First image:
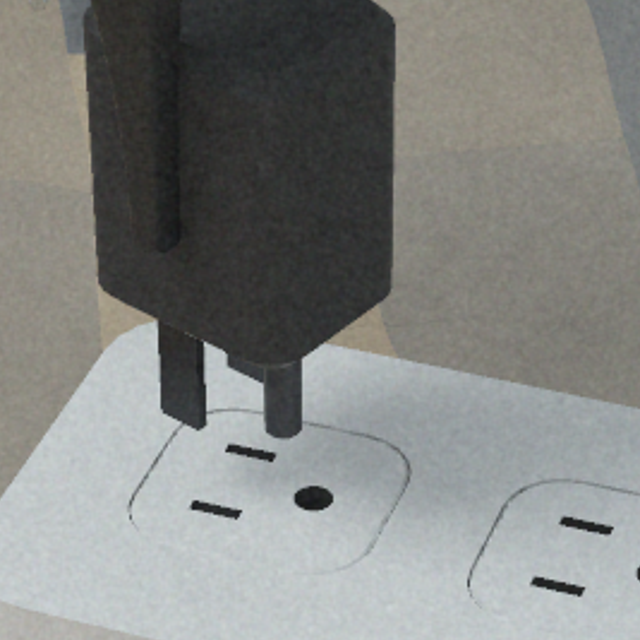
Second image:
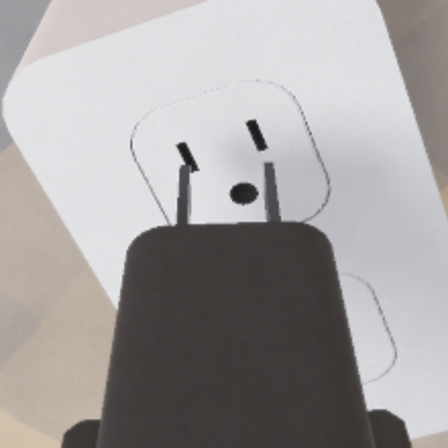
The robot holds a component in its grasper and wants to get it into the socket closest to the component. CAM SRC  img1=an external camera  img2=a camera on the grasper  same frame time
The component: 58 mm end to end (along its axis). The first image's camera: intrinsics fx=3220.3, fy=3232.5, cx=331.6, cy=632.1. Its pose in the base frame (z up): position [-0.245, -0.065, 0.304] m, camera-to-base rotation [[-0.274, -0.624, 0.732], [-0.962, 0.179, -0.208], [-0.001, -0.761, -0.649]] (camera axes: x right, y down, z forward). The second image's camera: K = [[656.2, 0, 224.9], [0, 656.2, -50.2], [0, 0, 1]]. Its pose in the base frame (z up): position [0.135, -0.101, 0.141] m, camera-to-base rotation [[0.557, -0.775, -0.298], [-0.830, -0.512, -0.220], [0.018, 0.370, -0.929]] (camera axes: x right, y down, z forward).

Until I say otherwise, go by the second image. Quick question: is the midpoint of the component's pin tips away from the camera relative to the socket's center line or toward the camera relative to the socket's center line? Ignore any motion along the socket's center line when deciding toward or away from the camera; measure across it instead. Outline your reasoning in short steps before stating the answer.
The second image: tip at [227, 204], socket at [232, 168]
The first image: tip at [247, 412], socket at [270, 489]
Let g be the gap along the axis, d the offset away from the second image's camera, and s the offset to the right in the second image
s ≈ -0.9 mm
In the second image it looks 5.2 mm out along the axis: 0.65 g + 0.76 d = 5.2
In the first image it looks 9.6 mm out along the axis: 0.79 g - 0.39 d + 0.47 s = 9.6
Solving: g = 11.3 mm, d = -2.8 mm
Answer: Toward
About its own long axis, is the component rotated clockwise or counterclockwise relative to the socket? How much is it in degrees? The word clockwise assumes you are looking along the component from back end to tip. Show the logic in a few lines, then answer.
Across its tip, its midline runs from [182, 205] to [273, 202]
Matched to the socket, that would run from [185, 217] to [270, 191]
So it's rolled about 19° clockwise
Answer: Clockwise, 19°
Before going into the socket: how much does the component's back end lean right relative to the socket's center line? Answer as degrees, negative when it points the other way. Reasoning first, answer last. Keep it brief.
Tip at [227, 204]
30 mm back along its center line: [233, 395]
If it were straight, that would be at [233, 395]
The difference has a component of 0.0 px left
At about 8.75 px/mm, that's 0.0 / 8.75 = 0.0 mm
Its back end leans asin(0.0 / 30) = 0° that way
Answer: 0
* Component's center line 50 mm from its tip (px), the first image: [239, 66]
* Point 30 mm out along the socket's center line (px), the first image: [267, 295]
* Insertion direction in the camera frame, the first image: [0.00, 0.76, 0.65]
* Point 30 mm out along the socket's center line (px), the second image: [238, 323]
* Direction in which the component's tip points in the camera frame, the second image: [-0.02, -0.37, 0.93]
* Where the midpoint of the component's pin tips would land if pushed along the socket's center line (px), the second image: [226, 156]
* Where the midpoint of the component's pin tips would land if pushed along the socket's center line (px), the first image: [249, 484]
